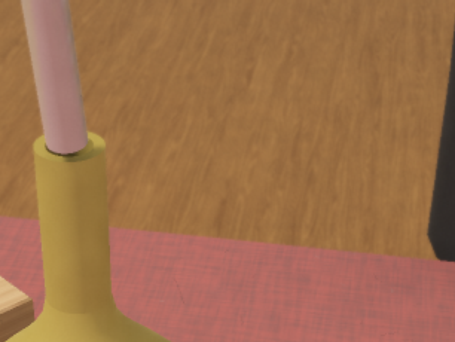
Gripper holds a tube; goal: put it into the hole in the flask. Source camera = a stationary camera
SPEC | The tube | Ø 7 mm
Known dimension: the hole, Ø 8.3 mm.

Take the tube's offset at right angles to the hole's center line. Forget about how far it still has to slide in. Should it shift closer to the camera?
No

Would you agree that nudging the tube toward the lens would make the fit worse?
Yes

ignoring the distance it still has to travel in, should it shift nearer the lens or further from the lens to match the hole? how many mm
further from the lens, 5.0 mm

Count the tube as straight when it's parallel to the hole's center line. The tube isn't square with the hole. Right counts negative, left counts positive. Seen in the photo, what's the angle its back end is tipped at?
4°

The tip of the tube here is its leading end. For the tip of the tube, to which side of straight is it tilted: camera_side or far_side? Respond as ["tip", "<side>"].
["tip", "far_side"]

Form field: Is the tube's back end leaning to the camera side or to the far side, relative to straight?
The back end leans 9° to the camera side.
